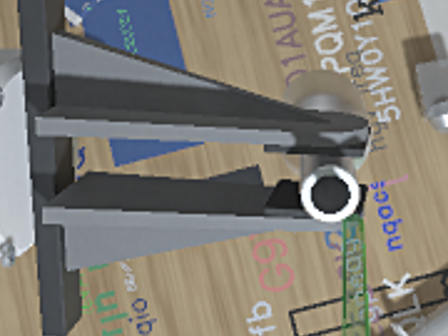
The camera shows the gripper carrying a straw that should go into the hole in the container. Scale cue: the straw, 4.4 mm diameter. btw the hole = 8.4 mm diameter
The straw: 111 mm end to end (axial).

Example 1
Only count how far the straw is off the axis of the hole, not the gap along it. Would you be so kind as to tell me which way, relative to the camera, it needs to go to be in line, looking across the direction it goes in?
Toward the camera

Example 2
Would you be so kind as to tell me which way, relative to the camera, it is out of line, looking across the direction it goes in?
Away from the camera

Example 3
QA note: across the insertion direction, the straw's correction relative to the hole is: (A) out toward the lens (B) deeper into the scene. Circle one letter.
A

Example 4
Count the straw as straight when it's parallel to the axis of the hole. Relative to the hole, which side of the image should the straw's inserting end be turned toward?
Left

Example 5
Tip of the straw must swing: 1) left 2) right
1

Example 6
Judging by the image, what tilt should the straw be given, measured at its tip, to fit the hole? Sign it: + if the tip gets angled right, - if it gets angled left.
-2.8°

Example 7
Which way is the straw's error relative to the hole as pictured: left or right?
Right

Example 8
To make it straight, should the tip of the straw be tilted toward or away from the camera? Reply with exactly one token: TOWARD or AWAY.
AWAY
